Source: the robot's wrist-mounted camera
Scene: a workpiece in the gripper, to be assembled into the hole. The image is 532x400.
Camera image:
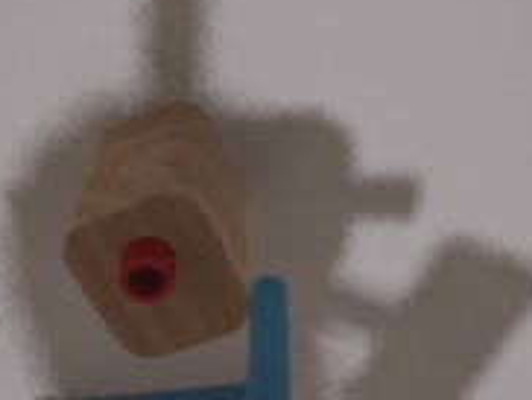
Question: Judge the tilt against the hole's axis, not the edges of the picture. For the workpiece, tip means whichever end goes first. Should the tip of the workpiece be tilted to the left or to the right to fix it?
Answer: The tip should be tilted to the left.
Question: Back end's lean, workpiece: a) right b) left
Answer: b
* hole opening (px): (145,281)
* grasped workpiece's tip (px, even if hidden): (268,287)
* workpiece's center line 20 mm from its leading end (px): (268,353)
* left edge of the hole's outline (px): (127,281)
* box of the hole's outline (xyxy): [127, 266, 164, 297]
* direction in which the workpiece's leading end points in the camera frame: [0.00, -0.55, 0.83]
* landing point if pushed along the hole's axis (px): (268,279)
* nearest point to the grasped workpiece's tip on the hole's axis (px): (144,290)
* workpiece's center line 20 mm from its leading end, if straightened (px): (275,354)
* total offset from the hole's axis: 24.4 mm
